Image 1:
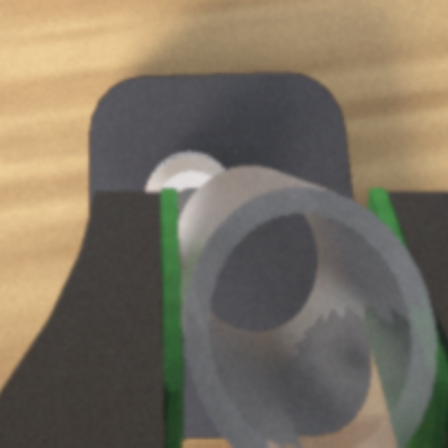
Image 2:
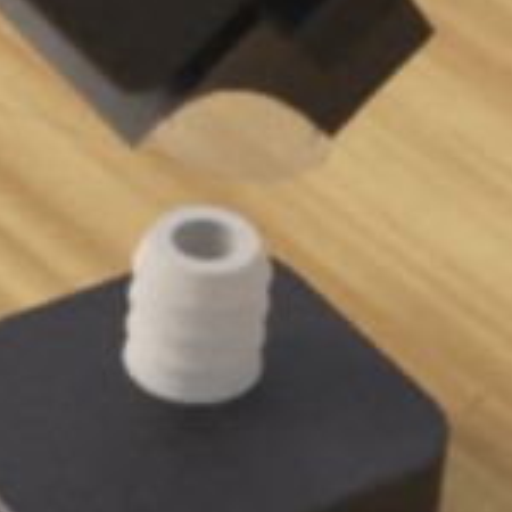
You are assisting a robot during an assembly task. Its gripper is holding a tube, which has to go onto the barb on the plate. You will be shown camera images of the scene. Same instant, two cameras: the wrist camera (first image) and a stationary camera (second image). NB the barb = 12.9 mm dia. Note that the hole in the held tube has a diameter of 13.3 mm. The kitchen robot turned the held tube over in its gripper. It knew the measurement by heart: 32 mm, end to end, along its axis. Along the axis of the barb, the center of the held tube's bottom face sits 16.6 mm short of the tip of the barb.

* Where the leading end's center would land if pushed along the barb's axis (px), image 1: [240, 229]
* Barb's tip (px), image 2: [205, 239]
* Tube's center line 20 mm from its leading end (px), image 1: [282, 292]
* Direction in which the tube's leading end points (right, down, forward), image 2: [-0.12, 0.86, 0.50]
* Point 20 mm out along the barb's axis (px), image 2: [222, 60]
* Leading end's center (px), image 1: [253, 254]
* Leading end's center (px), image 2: [242, 129]

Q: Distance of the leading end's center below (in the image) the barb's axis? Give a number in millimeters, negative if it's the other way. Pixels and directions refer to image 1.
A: 1.4
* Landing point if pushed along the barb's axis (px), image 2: [226, 278]

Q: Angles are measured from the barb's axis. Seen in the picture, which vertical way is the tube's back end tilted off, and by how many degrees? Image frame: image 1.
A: Up, 2°

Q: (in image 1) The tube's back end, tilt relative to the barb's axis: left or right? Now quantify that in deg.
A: 1 degree right

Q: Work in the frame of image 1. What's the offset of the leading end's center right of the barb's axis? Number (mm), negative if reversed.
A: 5.8

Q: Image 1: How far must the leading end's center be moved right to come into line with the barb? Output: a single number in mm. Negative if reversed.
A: -5.8
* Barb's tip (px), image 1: [192, 216]
